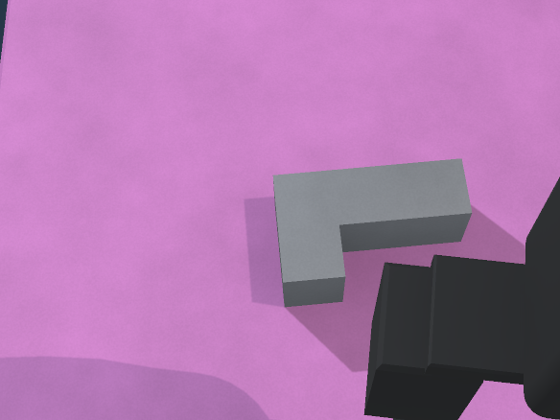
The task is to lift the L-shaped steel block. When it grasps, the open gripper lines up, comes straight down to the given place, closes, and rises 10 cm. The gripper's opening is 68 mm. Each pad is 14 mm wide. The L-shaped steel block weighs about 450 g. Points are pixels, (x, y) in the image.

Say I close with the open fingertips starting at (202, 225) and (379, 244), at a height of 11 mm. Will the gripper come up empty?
Yes.
